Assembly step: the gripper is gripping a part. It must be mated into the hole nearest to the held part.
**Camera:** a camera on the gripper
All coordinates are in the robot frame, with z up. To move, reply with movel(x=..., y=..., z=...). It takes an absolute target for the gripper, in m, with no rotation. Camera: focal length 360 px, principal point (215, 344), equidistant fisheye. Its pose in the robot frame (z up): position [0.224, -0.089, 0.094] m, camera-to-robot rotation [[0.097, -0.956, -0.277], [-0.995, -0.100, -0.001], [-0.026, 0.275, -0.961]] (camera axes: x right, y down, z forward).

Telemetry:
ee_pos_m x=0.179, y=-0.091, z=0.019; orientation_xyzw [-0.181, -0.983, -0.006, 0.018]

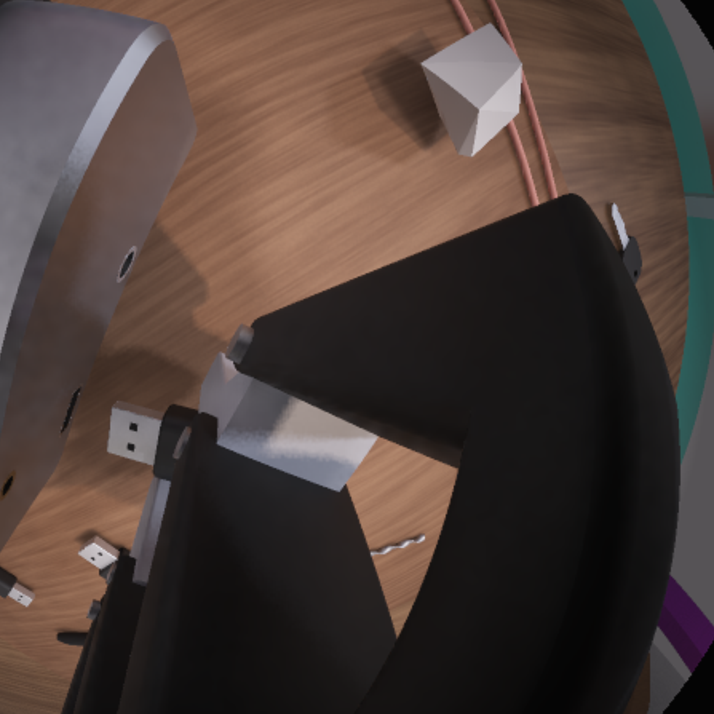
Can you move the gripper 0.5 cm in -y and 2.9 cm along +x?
movel(x=0.208, y=-0.096, z=0.019)
